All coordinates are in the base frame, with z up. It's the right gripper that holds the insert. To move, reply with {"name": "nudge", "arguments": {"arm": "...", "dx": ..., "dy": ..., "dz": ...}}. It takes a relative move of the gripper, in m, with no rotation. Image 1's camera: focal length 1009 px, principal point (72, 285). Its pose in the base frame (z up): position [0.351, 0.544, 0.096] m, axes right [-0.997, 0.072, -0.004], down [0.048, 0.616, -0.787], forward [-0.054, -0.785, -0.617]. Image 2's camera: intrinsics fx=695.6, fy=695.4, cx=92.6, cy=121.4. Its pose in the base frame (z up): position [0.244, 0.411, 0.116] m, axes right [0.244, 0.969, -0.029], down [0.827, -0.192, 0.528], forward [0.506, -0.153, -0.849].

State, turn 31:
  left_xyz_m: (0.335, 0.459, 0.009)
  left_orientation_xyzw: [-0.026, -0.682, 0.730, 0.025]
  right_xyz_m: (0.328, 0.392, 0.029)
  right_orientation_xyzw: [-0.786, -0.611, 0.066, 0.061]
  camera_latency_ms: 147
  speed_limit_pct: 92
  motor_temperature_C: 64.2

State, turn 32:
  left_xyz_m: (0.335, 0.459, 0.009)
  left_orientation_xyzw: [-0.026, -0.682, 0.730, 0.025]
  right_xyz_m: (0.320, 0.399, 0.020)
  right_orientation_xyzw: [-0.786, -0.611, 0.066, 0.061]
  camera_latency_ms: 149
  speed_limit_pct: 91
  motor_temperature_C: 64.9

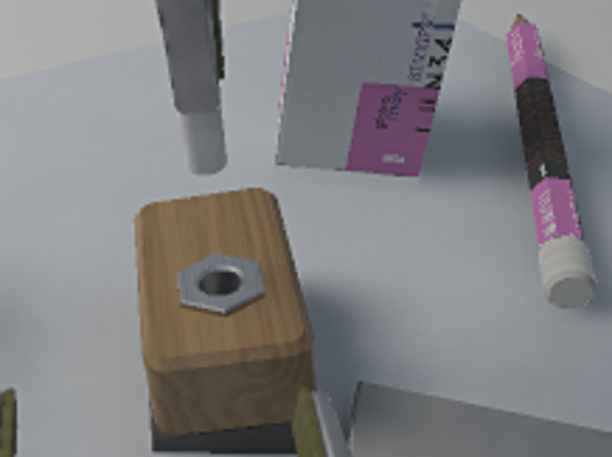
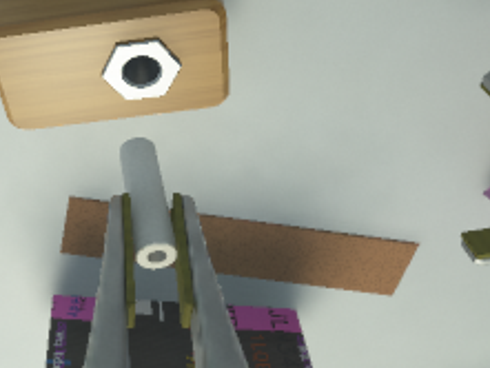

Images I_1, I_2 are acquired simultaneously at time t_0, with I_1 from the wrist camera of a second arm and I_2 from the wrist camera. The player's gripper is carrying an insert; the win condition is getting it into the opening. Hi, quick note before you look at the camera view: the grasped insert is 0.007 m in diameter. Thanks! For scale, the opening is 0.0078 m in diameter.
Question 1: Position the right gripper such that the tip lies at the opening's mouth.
{"name": "nudge", "arguments": {"arm": "right", "dx": -0.004, "dy": 0.002, "dz": -0.024}}
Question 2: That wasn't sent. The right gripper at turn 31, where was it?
(0.328, 0.392, 0.029)
